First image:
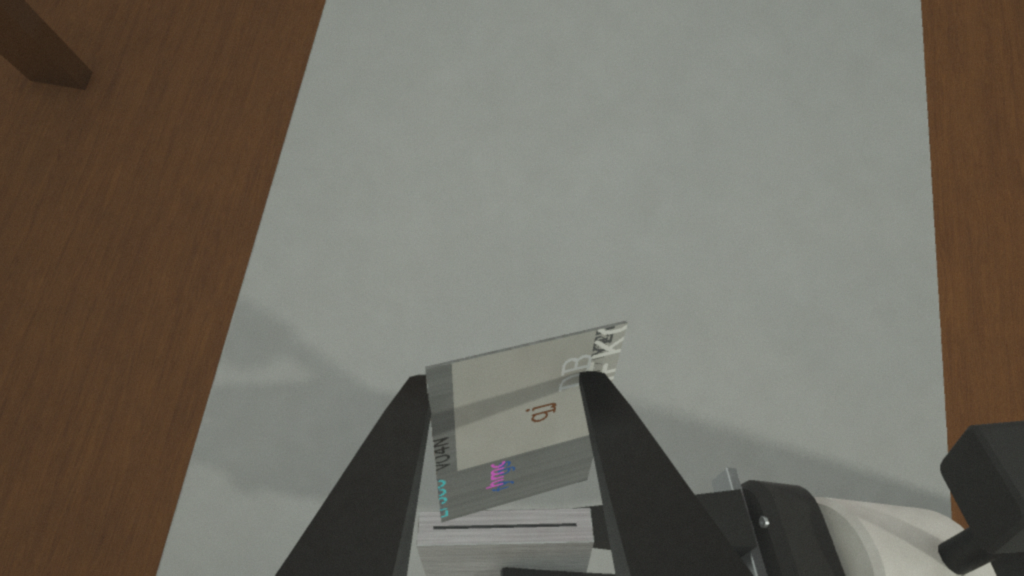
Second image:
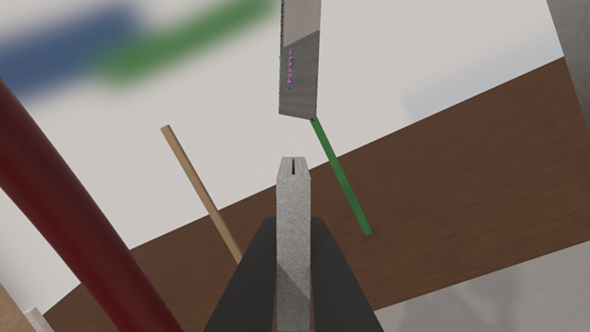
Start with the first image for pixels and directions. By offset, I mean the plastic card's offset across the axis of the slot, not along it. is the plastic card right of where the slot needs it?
yes

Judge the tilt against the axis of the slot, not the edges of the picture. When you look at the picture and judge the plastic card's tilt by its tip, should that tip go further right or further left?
The tip should go further right.

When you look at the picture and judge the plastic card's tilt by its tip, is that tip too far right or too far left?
The tip is too far left.

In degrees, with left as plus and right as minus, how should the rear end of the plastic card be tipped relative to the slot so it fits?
+2°

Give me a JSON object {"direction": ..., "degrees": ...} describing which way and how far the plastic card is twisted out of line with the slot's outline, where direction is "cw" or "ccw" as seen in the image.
{"direction": "ccw", "degrees": 17}

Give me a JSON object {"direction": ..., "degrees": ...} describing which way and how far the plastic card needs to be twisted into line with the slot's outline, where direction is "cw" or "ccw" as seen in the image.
{"direction": "cw", "degrees": 17}

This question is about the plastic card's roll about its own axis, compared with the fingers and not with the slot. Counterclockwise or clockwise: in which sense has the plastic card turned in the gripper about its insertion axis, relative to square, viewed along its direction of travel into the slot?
Counterclockwise

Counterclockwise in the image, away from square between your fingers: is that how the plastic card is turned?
Yes

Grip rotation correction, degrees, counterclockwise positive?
-17°

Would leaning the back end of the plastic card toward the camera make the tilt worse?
No
